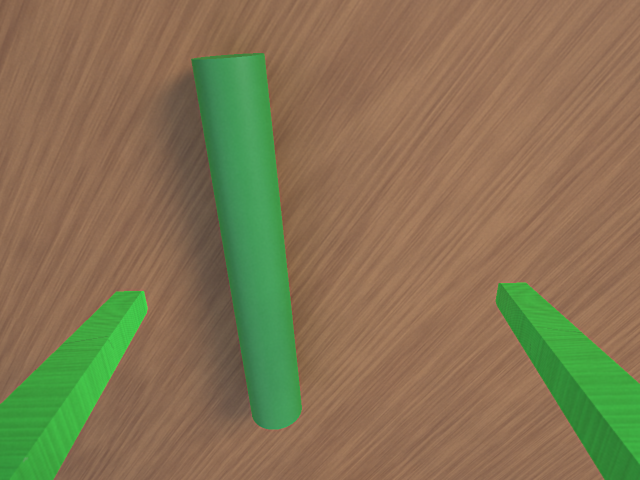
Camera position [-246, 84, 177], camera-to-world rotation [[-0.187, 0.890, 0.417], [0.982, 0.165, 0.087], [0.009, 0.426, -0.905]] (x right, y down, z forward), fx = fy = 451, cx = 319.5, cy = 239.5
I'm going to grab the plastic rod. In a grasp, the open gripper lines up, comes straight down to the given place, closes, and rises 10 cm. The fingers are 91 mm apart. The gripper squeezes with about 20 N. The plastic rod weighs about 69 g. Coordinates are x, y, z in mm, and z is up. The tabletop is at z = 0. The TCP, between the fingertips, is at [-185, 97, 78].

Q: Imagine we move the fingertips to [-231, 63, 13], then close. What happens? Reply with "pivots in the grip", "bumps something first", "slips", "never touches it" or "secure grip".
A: secure grip

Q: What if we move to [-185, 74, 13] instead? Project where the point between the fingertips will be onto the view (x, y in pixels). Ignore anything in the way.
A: [261, 196]

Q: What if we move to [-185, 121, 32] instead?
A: [387, 236]
